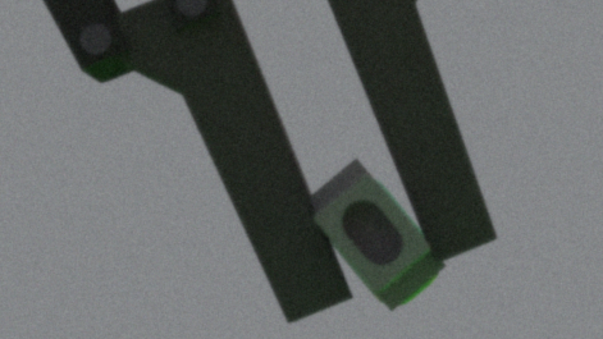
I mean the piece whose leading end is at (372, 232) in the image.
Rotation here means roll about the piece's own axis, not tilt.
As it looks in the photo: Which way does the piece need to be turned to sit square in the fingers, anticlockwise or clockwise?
Clockwise

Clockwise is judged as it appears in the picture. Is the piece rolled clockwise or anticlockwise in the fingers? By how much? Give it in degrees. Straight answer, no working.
Anticlockwise, 18 degrees

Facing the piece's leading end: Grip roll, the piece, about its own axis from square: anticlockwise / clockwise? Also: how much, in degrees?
Anticlockwise, 18 degrees
